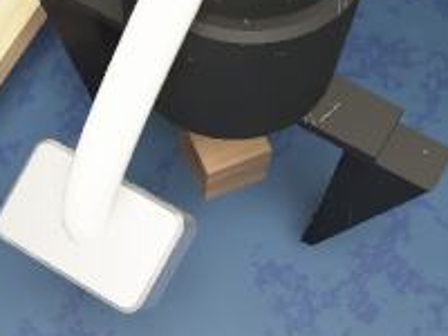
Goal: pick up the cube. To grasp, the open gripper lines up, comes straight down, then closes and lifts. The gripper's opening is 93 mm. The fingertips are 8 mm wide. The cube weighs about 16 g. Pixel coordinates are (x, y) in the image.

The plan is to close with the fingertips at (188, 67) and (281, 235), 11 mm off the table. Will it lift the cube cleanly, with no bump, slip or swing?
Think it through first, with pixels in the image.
Way in: clear.
The fingers overlap it by 19 mm from their tips.
Width at the pads: 29 mm
Once gripped, the pads press on it head-on.
Weight: about 16 g
Center of mass: (223, 148), 5 mm horizontally from the middle of where it's gripped
The pads can hold that.
Answer: Yes
